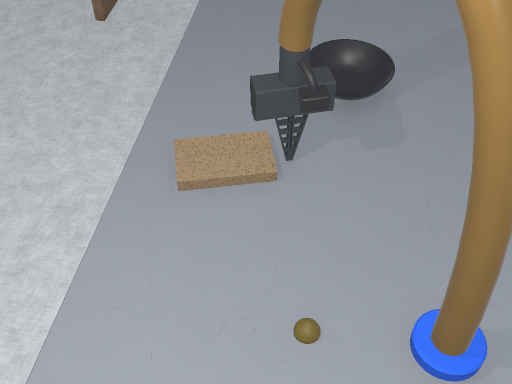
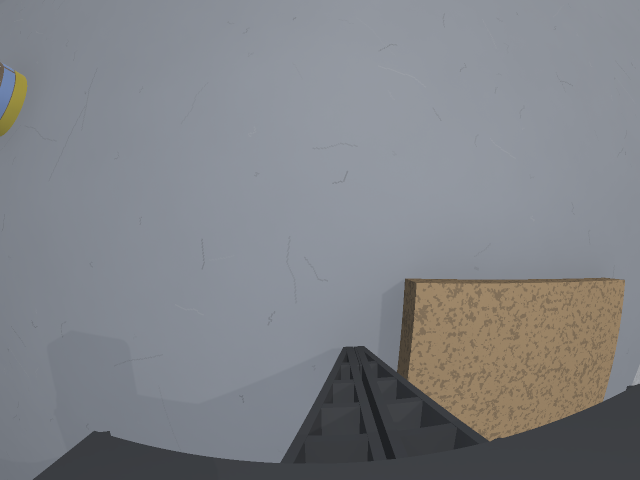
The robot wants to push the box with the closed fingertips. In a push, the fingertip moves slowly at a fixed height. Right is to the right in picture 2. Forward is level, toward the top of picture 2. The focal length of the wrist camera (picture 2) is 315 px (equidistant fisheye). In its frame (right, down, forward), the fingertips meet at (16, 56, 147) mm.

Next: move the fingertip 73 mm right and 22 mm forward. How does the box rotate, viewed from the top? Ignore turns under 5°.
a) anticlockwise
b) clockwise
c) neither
b
